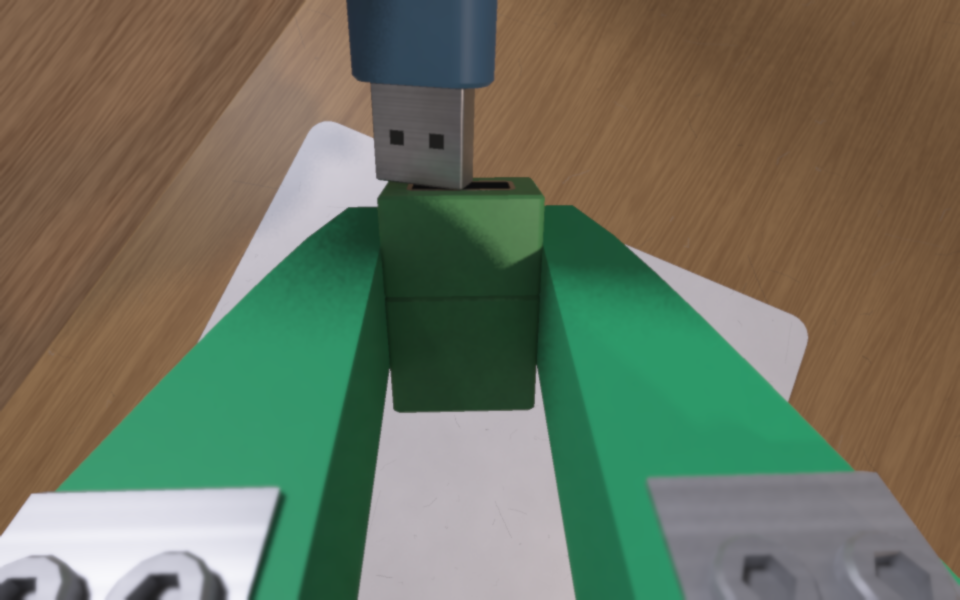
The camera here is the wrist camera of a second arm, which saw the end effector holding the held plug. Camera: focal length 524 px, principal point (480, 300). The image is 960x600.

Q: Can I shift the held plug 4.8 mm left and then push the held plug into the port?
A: Not yet. That move goes the wrong way. Swing the held plug's rear end 5 degrees farther from the camera, pivoting on its tip. Twist it 20 degrees counterclockwise, as seen from its rear end. Shift the held plug 4.8 mm right. Then guide it straight in.
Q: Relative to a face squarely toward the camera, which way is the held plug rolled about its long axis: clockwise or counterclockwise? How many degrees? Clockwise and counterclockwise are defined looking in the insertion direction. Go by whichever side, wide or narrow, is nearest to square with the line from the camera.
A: Clockwise, 23 degrees
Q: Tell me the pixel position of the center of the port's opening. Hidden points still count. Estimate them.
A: (461, 185)
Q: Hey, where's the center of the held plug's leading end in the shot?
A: (424, 181)
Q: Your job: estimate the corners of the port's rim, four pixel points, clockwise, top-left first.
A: (414, 182), (507, 181), (511, 189), (410, 190)
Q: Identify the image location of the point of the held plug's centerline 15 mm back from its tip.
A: (422, 55)
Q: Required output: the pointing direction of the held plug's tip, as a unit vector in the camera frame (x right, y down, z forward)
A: [-0.03, 0.88, 0.47]
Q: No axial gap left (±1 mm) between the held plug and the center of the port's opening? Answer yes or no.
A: Yes
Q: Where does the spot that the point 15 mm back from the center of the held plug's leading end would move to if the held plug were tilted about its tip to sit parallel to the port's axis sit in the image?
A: (419, 55)
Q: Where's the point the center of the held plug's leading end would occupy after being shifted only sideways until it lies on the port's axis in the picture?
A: (461, 181)
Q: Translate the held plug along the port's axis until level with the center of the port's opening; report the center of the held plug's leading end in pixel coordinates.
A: (424, 185)
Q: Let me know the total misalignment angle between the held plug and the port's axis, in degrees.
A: 5 degrees
